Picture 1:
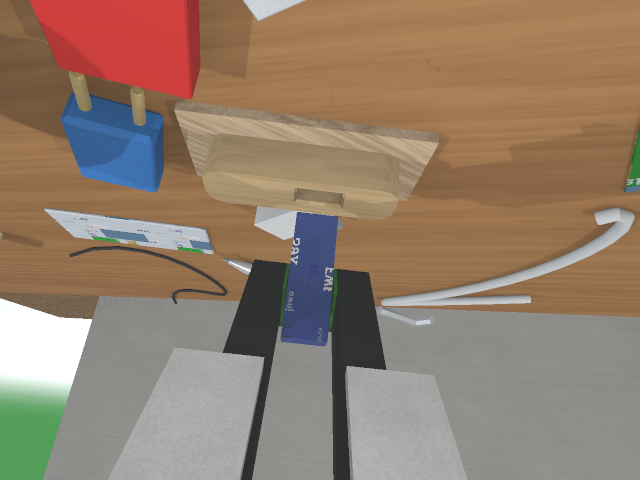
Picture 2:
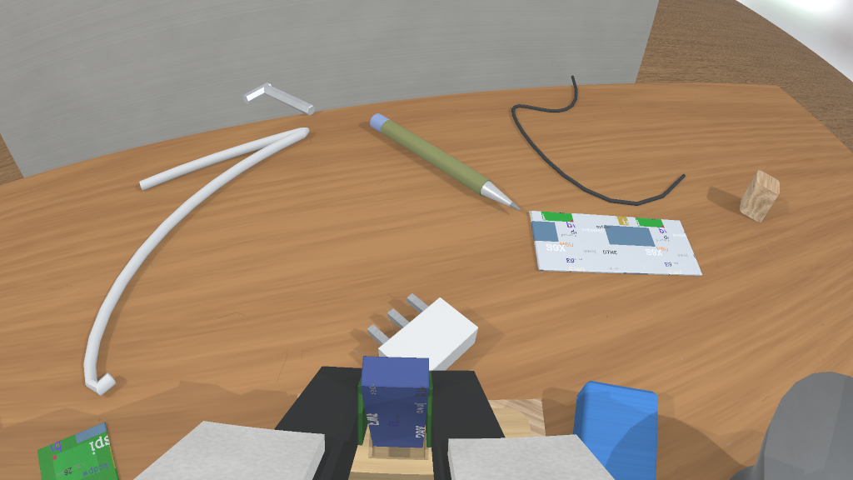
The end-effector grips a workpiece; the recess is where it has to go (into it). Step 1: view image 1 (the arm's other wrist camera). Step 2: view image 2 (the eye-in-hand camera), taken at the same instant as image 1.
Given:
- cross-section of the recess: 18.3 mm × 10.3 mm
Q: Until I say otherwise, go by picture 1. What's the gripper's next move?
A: Shift the workpiece 0.8 mm away from the camera. Then slide it straight in.
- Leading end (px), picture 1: (317, 218)
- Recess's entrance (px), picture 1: (319, 198)
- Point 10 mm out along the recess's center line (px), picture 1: (316, 220)
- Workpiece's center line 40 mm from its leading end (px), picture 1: (306, 317)
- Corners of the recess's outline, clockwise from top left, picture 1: (297, 189), (342, 195), (339, 206), (296, 201)
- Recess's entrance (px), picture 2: (398, 442)
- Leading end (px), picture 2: (398, 436)
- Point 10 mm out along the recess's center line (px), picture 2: (398, 433)
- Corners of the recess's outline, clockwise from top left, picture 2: (373, 427), (425, 429), (425, 456), (371, 455)
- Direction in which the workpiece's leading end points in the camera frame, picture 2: [-0.04, 0.67, 0.74]
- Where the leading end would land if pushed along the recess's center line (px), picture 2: (398, 444)
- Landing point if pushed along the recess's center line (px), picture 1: (319, 197)
